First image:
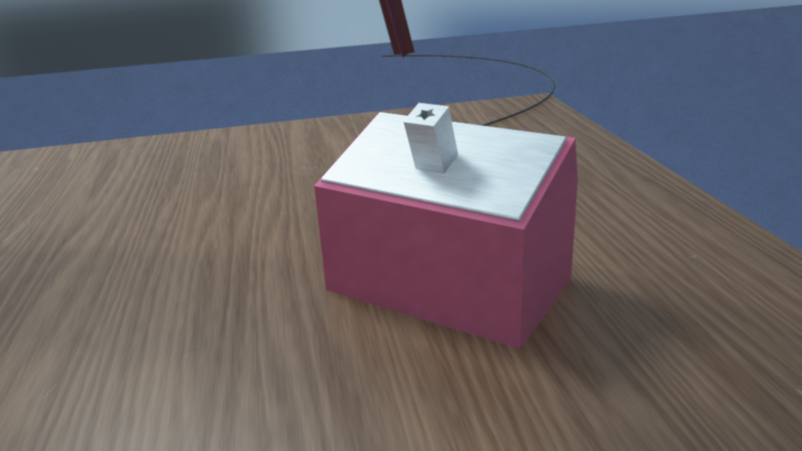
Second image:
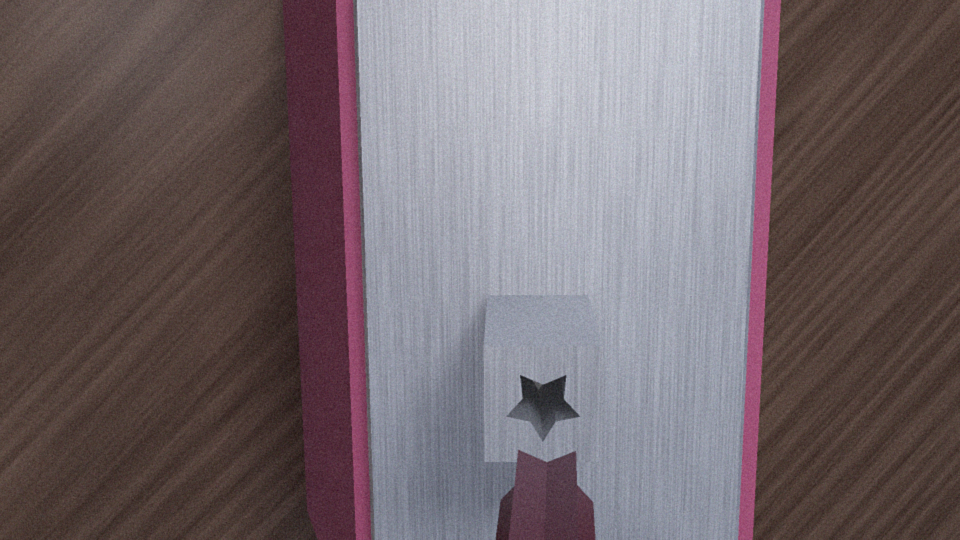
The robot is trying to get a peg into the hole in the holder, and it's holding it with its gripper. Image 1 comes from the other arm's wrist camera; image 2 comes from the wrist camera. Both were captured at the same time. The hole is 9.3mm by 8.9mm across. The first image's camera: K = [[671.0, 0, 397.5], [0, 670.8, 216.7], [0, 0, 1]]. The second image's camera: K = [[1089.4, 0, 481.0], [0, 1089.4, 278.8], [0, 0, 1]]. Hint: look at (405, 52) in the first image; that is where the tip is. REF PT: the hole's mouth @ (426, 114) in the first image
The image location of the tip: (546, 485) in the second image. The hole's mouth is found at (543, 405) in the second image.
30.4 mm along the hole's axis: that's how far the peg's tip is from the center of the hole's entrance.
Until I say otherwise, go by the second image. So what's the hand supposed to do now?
Tilt the peg's back end 3° right, pivoting on its tip. Move the peg 2.8 mm away from the camera. Then push it straight in.
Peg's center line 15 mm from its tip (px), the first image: (396, 19)
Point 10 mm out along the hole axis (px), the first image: (421, 94)
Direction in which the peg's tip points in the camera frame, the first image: [0.24, 0.70, 0.68]
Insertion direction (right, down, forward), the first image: [0.22, 0.73, 0.65]
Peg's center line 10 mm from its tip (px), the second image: (545, 533)
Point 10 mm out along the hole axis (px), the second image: (545, 434)
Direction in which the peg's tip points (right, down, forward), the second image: [0.07, -0.23, 0.97]
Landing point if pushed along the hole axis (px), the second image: (538, 384)
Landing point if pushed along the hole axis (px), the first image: (419, 114)
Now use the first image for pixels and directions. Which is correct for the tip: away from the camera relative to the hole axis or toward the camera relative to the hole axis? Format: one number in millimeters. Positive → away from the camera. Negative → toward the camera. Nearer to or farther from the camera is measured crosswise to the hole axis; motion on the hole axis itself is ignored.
1.1
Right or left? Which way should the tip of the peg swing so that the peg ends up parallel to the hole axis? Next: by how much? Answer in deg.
1° left
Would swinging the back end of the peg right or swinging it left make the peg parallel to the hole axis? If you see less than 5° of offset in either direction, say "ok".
ok
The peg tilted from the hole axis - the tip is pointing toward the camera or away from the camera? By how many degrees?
3° away
